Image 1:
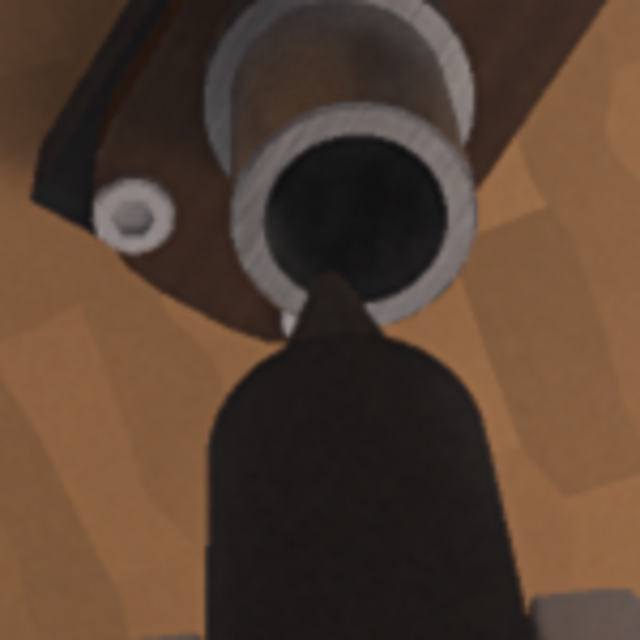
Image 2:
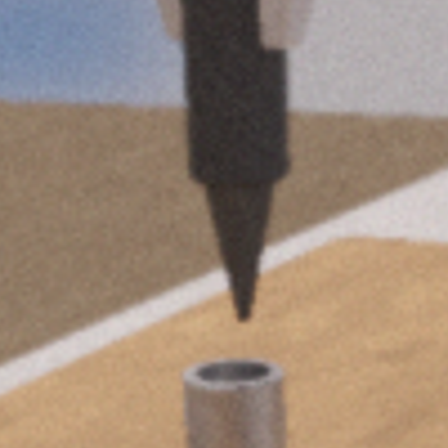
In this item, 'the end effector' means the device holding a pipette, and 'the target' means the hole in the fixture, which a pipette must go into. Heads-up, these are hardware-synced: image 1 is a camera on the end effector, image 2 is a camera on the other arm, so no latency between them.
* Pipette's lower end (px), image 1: [329, 287]
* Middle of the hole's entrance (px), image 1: [355, 220]
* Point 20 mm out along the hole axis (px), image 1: [373, 346]
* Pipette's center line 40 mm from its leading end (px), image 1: [365, 615]
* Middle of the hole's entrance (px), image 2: [233, 371]
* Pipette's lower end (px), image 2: [244, 320]
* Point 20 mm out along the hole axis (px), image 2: [228, 252]
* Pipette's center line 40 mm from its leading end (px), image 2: [235, 64]
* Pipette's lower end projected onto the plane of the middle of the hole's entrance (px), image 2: [246, 373]
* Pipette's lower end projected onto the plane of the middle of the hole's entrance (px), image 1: [323, 234]

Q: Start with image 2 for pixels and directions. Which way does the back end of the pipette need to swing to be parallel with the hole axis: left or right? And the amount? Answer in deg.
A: 0°

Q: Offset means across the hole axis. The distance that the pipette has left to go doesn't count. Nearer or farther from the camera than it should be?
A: nearer
